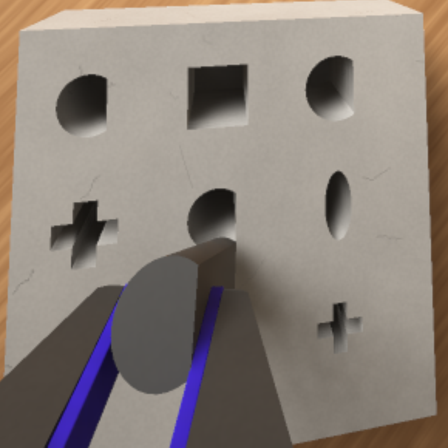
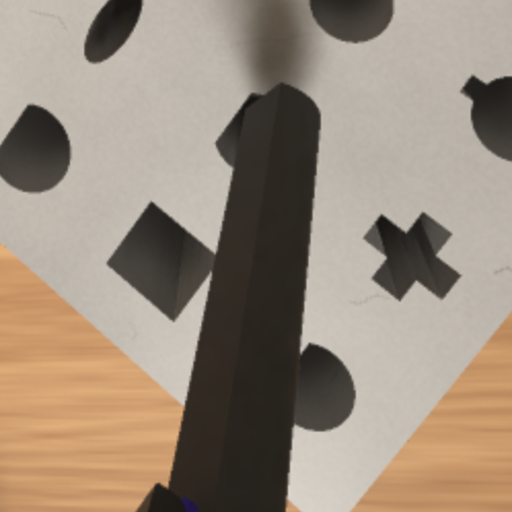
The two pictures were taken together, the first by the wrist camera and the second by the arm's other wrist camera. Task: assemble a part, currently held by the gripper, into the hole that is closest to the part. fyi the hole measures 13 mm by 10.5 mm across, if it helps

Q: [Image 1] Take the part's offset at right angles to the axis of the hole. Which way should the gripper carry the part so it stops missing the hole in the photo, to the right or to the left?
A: It should carry it to the left.
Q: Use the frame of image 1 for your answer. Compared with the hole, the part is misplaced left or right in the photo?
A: Right
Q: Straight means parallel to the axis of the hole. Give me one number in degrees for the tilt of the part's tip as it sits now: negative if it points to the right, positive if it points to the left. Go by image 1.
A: -6°
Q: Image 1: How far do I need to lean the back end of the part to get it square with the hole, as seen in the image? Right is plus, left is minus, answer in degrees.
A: 6°
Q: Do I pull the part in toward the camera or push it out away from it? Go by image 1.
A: Pull it in toward the camera, 7.6 mm.
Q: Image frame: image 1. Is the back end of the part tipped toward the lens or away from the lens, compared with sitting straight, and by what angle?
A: Toward the lens, 29°
